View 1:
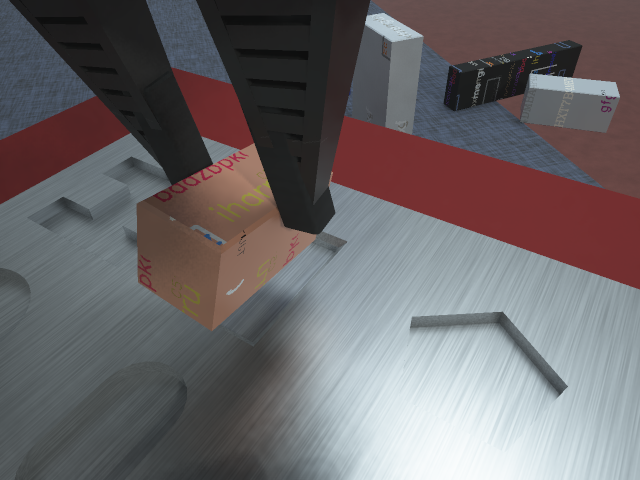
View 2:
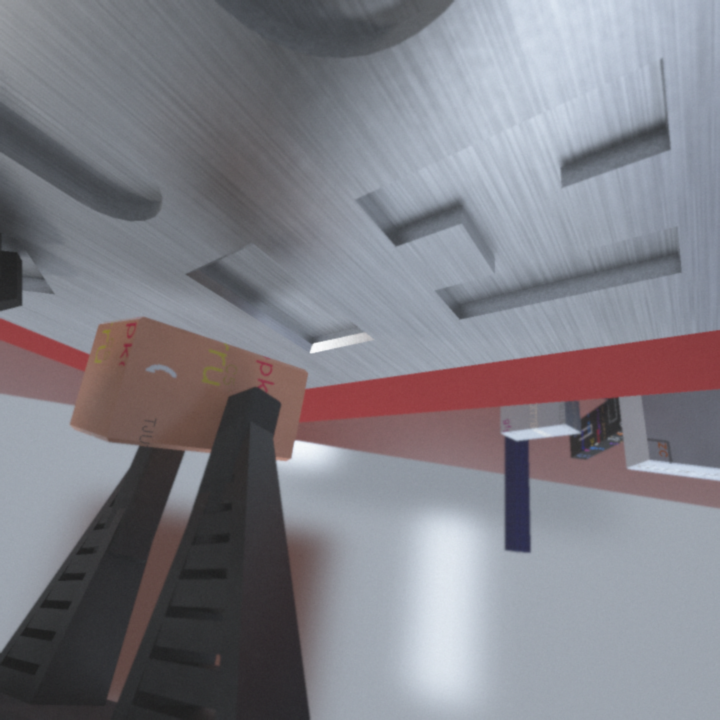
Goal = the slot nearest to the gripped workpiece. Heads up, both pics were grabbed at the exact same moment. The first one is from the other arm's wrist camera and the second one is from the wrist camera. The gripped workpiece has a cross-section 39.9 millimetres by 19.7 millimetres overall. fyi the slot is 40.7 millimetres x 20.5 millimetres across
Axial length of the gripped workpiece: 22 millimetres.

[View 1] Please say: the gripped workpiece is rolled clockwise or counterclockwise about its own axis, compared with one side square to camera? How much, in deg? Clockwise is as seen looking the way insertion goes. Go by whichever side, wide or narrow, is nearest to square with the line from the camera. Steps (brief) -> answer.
Across its leading end, its midline runs from [205, 243] to [266, 280]
Square to the camera, that would run from [195, 255] to [274, 266]
So it's rolled about 33° clockwise
=> clockwise, 33°

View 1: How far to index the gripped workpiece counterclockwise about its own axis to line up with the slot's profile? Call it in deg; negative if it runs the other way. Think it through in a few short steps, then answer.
Across its leading end, its midline runs from [205, 243] to [266, 280]
Matched to the slot, that would run from [205, 242] to [266, 280]
So it's rolled about 2° counterclockwise
=> -2

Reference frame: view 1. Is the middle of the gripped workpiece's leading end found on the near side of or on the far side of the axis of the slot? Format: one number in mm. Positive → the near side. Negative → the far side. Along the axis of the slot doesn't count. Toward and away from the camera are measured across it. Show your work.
View 1: leading end at [235, 261], slot at [269, 271]
View 2: leading end at [213, 347], slot at [287, 309]
Let g be the gap along the axis, d the offset away from view 1's camera, and s the offset to the right in view 1
s ≈ -8.0 mm
In view 1 it looks 3.3 mm out along the axis: 0.71 g + 0.7 d + 0.03 s = 3.3
In view 2 it looks -13.5 mm across the axis (right is positive): 0.99 d + 0.1 s = -13.5
Solving: g = 17.6 mm, d = -12.8 mm
=> 12.8

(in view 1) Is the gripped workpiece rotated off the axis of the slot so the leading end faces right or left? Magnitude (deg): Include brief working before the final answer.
Leading end at [235, 261]
20 mm back along its center line: [245, 190]
If it were straight, that would be at [222, 191]
The difference has a component of 22.8 px right
At about 4.9 px/mm, that's 22.8 / 4.9 = 4.7 mm
Its back end leans asin(4.7 / 20) = 14° that way, so its leading end points left
=> left, 14°
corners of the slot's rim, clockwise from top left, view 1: [190, 304], [282, 219], [339, 242], [252, 337]
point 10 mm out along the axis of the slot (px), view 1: [266, 244]
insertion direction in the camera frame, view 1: [0.02, 0.75, 0.66]
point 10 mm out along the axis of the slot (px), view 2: [278, 344]
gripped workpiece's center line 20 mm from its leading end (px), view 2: [191, 438]
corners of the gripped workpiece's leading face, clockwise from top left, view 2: [105, 321], [143, 316], [304, 369], [258, 367]
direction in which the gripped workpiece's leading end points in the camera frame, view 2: [0.17, -0.97, 0.17]
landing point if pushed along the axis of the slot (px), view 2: [233, 281]
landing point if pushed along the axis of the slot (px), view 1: [244, 310]

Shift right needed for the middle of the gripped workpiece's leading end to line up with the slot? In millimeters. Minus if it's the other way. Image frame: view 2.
14.0

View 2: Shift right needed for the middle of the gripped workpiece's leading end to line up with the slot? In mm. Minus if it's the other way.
14.0
